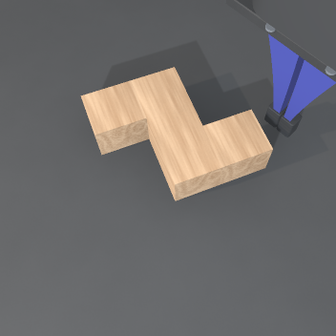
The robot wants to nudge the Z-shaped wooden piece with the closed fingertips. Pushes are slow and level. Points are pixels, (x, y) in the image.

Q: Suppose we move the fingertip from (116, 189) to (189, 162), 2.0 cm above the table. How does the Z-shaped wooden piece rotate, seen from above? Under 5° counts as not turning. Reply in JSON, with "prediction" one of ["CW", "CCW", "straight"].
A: {"prediction": "CCW"}
